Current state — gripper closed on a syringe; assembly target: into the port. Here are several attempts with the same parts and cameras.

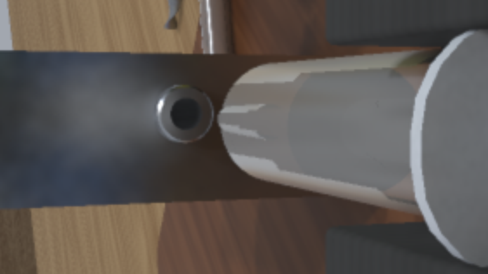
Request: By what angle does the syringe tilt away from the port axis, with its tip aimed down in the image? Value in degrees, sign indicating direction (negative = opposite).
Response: 0.0
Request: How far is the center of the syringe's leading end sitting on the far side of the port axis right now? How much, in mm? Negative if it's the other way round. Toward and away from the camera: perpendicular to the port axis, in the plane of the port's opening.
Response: 3.4
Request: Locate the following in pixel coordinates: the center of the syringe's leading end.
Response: (230, 119)

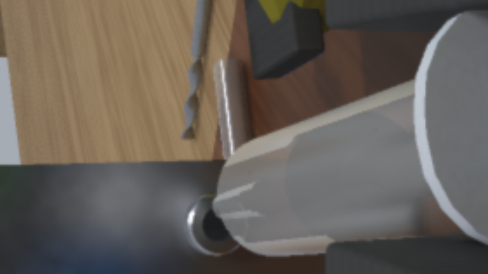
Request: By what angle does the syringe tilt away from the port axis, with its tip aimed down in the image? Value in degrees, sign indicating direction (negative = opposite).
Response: 2.9
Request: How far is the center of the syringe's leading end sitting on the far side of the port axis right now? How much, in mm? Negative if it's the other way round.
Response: 0.1
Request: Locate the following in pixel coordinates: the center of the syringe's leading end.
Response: (225, 206)

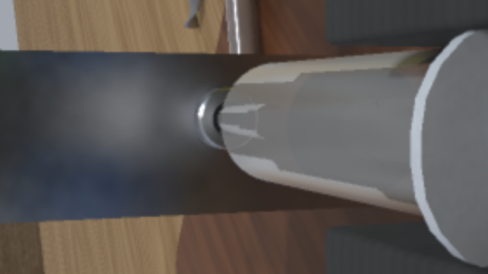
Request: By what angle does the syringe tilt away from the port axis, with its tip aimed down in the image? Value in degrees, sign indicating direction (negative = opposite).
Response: 0.0
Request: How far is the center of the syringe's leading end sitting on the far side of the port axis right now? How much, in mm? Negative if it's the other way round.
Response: 0.1
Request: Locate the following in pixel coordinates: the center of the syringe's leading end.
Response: (230, 119)

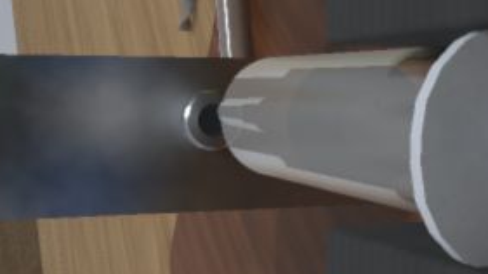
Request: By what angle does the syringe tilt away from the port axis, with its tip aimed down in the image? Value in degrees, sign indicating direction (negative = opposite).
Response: -0.8
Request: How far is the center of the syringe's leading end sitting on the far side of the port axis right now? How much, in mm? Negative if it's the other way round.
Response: 0.5
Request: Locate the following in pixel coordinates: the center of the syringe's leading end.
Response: (230, 111)

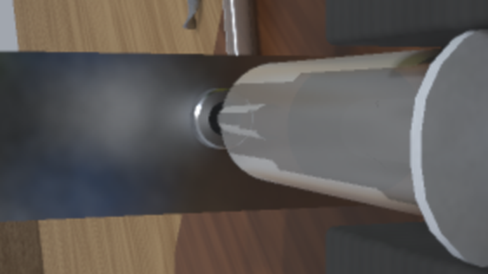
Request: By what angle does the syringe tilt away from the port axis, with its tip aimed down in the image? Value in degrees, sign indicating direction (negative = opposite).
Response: 0.0
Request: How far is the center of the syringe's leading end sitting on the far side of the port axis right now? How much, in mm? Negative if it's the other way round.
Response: 0.0
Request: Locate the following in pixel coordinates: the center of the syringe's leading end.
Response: (230, 119)

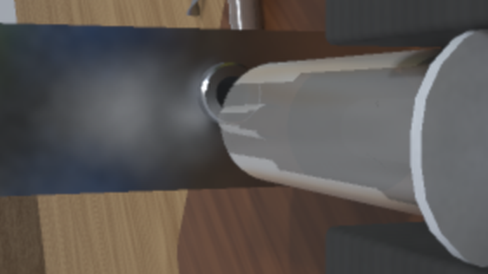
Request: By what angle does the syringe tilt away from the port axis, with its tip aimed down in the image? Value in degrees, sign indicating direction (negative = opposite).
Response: 0.0
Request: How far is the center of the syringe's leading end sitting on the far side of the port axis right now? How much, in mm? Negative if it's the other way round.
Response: -0.4
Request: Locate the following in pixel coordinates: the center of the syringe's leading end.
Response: (230, 119)

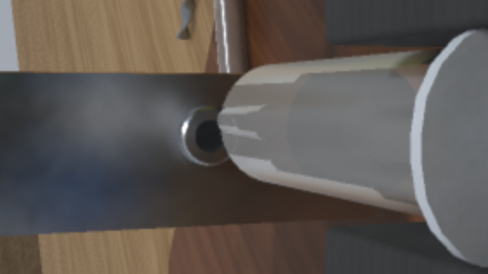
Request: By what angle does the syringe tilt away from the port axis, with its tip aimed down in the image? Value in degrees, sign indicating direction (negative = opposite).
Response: 0.1
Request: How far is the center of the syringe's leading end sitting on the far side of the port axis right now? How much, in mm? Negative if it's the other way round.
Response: 0.0
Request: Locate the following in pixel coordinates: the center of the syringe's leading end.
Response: (229, 120)

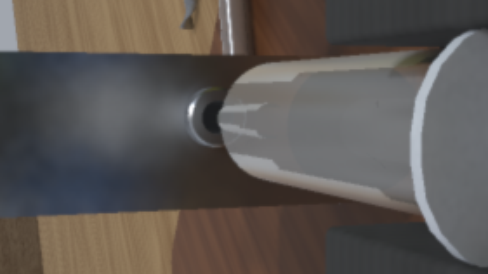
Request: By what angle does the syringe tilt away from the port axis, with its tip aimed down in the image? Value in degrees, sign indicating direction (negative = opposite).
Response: -0.1
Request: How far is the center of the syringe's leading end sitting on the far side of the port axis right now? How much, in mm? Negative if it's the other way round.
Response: -0.1
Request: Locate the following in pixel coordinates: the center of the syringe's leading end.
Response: (229, 118)
